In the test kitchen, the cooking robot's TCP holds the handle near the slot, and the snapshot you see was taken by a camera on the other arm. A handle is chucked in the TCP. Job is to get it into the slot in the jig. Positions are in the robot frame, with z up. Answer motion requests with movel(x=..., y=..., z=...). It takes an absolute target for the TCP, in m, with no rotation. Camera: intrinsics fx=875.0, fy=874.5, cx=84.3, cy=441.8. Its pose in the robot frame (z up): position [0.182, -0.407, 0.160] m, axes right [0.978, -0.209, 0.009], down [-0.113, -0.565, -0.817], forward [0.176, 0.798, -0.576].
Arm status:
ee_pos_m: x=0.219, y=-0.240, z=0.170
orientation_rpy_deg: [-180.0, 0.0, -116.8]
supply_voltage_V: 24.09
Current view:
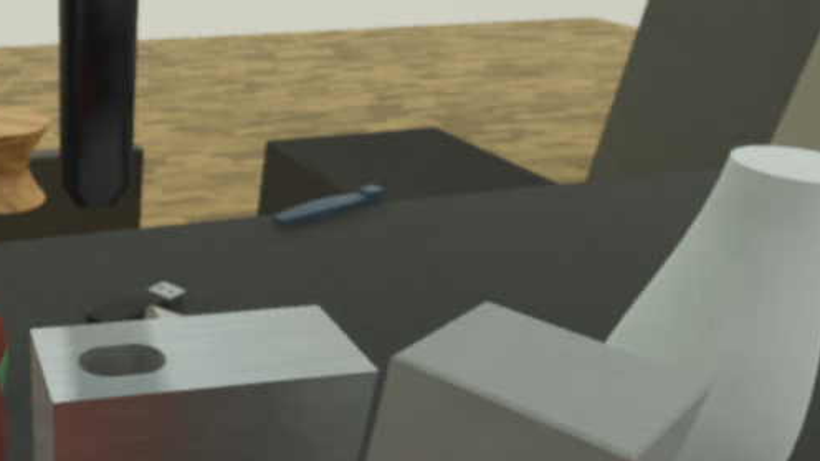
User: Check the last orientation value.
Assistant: [-180.0, 0.0, -116.8]
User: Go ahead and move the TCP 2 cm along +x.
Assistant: movel(x=0.239, y=-0.240, z=0.170)
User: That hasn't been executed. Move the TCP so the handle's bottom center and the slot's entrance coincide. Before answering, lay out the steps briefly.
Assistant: Now at x=0.219, y=-0.240, z=0.170
Move by x=-0.004, y=-0.039, z=-0.014
x: 0.219 - 0.004 = 0.215
y: -0.240 - 0.039 = -0.279
z: 0.170 - 0.014 = 0.156
=> movel(x=0.215, y=-0.279, z=0.156)
